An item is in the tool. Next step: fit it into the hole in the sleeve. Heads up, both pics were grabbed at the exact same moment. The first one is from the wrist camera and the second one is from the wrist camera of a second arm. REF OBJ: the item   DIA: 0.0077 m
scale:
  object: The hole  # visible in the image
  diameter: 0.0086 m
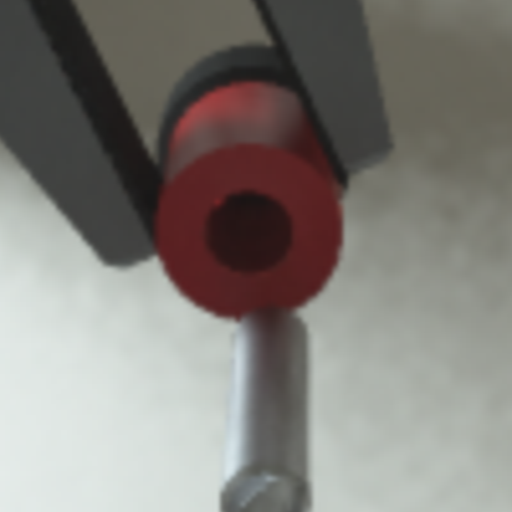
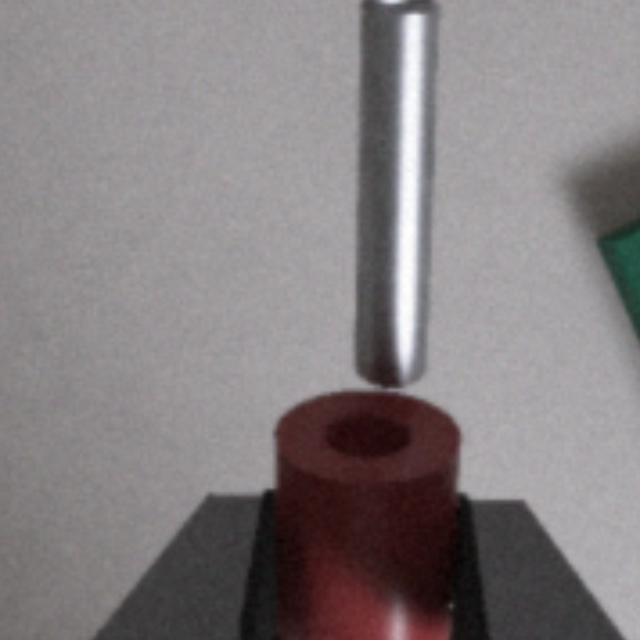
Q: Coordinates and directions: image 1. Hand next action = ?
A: Shift the item 3 mm left and 11 mm to the near side. Then push it straight in.
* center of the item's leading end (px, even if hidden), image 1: (271, 339)
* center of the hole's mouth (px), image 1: (249, 234)
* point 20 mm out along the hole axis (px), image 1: (245, 303)
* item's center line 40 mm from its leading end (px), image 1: (265, 502)
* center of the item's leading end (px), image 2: (390, 374)
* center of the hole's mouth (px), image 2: (367, 434)
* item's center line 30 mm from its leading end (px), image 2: (397, 105)
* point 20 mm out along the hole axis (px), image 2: (372, 251)
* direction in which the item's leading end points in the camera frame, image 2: [-0.02, 0.91, 0.41]
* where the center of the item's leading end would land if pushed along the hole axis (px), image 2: (390, 384)
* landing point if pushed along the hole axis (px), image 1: (271, 334)
